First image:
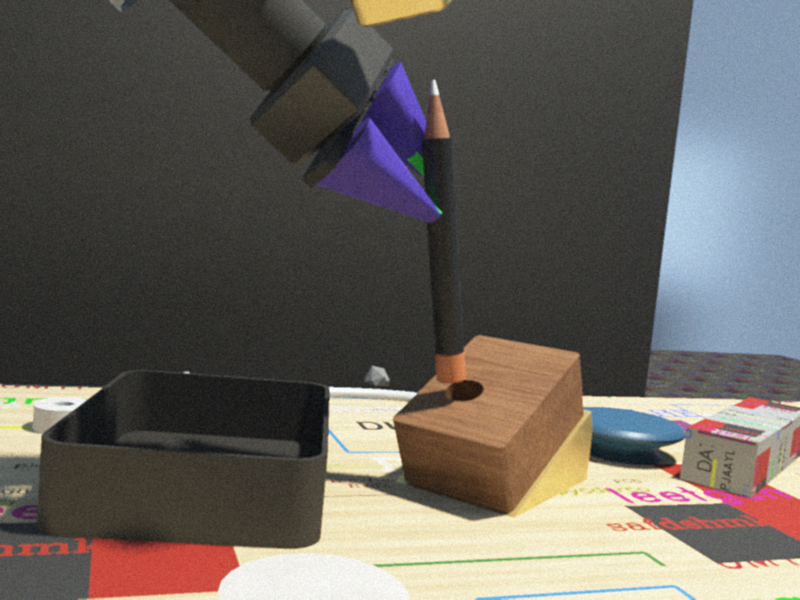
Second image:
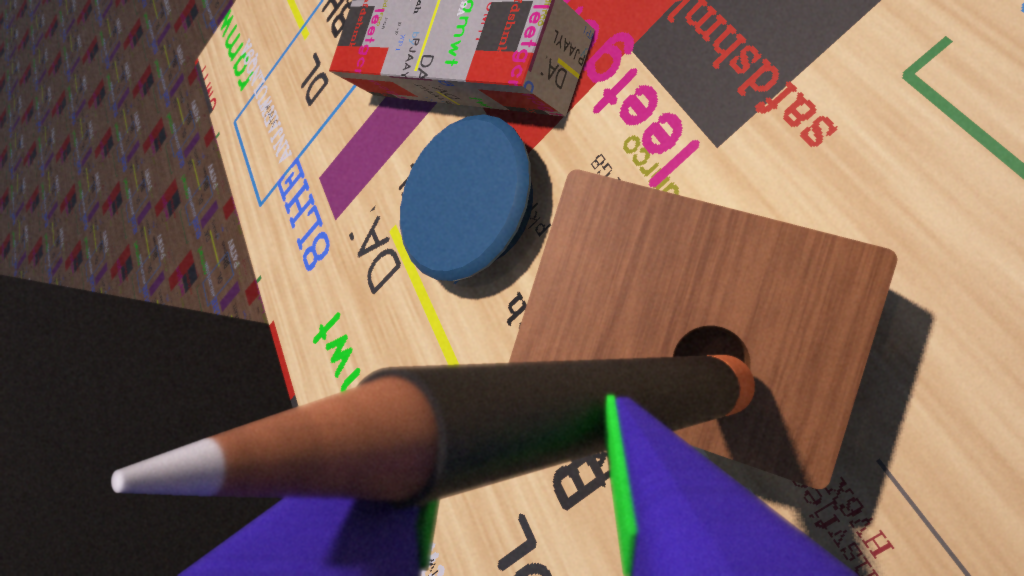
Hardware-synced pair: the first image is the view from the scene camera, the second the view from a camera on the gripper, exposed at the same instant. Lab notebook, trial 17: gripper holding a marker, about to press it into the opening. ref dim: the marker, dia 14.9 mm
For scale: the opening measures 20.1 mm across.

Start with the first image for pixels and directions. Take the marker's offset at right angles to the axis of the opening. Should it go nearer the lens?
No
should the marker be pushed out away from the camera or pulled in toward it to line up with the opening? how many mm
pushed out away from the camera, 1.5 mm
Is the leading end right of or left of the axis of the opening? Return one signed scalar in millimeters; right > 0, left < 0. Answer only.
-5.9
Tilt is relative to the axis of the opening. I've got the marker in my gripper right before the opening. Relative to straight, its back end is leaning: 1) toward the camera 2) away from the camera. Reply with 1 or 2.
2
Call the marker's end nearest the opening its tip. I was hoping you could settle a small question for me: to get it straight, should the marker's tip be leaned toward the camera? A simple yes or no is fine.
No
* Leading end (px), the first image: (451, 380)
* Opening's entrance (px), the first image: (464, 390)
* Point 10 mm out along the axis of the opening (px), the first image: (461, 374)
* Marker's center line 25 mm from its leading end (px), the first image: (448, 332)
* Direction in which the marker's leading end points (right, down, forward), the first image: [0.07, 0.99, 0.14]
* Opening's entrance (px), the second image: (710, 363)
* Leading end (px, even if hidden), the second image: (725, 384)
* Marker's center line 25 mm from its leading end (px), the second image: (692, 389)
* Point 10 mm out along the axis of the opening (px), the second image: (712, 364)
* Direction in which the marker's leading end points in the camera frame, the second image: [0.55, 0.07, 0.83]
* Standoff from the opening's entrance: 8.1 mm
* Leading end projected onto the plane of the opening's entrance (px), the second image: (723, 383)
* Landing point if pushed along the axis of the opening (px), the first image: (453, 393)
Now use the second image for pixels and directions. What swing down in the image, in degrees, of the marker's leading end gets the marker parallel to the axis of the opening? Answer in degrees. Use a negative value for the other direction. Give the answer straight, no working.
+0.3
